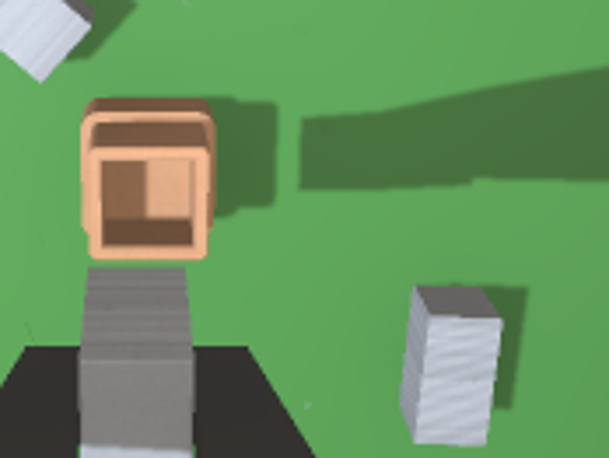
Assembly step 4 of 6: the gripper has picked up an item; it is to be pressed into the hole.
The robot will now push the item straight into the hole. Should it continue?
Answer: No. Move the item 2.3 mm to the right and 1.3 mm nearer to the camera. Then guide it straight in.

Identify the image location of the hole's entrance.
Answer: (148, 205)

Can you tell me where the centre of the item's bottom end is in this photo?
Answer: (136, 310)

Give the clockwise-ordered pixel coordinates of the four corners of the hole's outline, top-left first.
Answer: (103, 162), (195, 162), (193, 247), (103, 247)

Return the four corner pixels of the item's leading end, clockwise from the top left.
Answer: (87, 266), (185, 266), (184, 354), (88, 354)

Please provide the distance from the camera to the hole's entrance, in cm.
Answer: 22.0 cm

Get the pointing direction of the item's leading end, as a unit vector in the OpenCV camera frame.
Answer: [0.00, -0.26, 0.97]

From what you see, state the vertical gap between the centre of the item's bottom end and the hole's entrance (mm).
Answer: 39.8

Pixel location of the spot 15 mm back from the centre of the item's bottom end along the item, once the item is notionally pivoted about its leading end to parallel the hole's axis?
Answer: (136, 359)

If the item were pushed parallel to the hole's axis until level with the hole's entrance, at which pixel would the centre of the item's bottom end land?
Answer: (136, 211)
